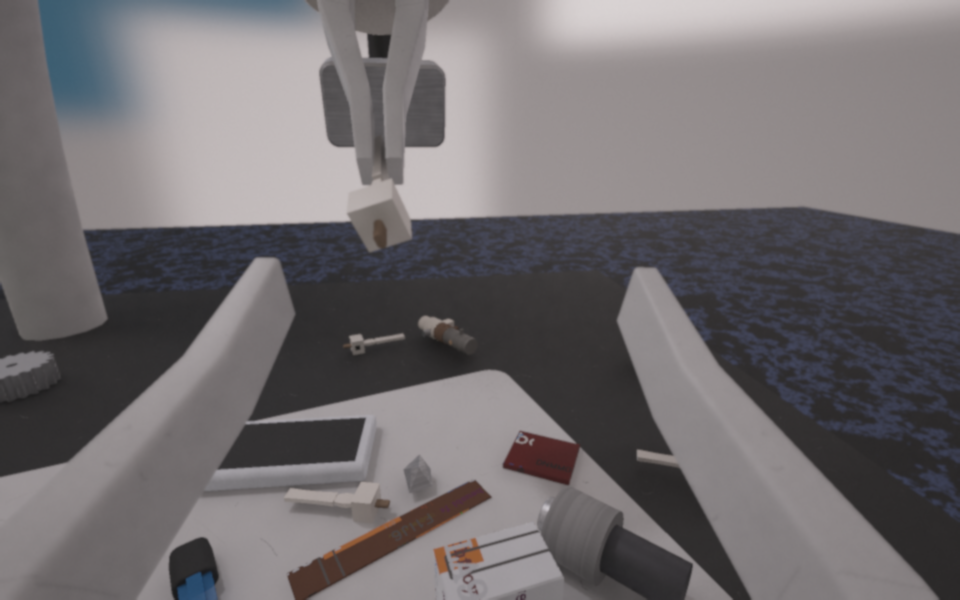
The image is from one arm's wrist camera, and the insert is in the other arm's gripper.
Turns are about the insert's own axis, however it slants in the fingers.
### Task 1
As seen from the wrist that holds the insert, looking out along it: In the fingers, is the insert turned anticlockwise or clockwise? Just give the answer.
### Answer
Clockwise

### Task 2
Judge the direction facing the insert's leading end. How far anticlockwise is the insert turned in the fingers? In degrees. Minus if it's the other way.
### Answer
19

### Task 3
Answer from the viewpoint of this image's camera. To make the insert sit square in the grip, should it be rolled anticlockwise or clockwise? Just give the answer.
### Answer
Clockwise

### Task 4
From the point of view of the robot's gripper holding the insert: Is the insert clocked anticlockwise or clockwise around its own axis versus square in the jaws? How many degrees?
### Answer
Clockwise, 19°
